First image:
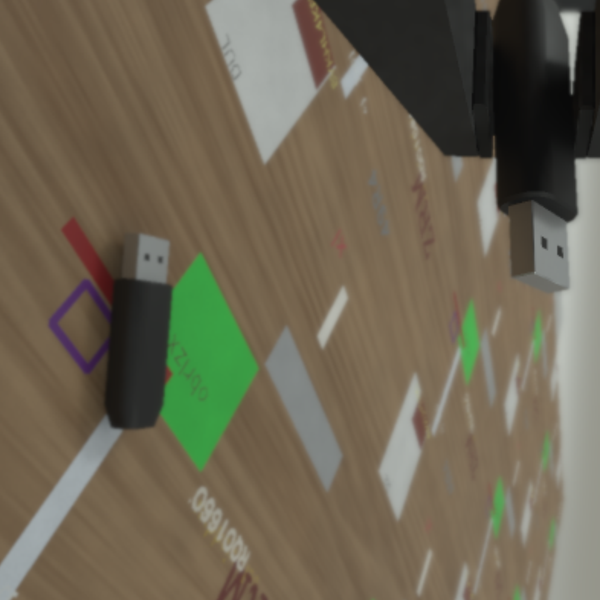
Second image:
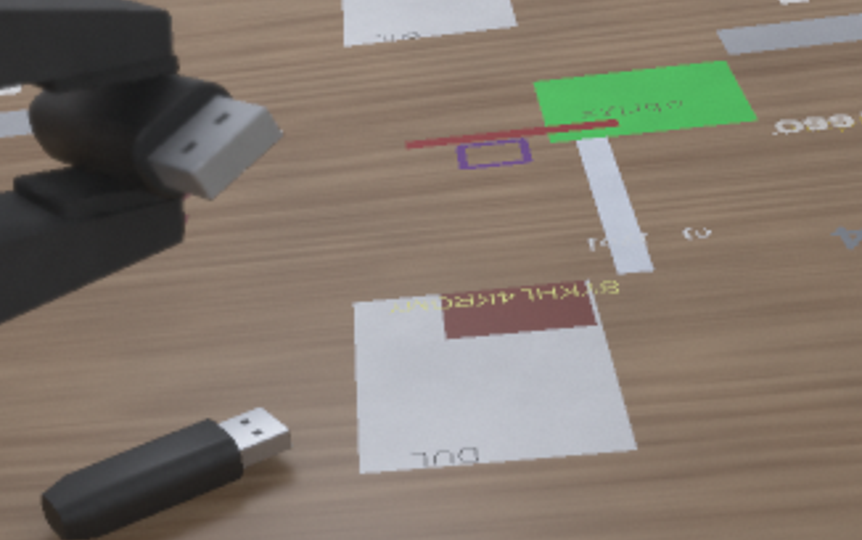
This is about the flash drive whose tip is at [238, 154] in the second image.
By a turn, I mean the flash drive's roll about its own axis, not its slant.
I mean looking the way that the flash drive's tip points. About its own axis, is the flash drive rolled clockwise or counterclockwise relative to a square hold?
clockwise

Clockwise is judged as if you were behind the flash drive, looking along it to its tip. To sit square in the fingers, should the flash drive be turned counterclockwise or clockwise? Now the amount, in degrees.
counterclockwise, 30°

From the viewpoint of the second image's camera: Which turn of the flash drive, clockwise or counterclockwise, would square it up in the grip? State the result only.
clockwise

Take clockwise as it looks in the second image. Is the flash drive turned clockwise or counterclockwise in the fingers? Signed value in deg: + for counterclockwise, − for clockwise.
30
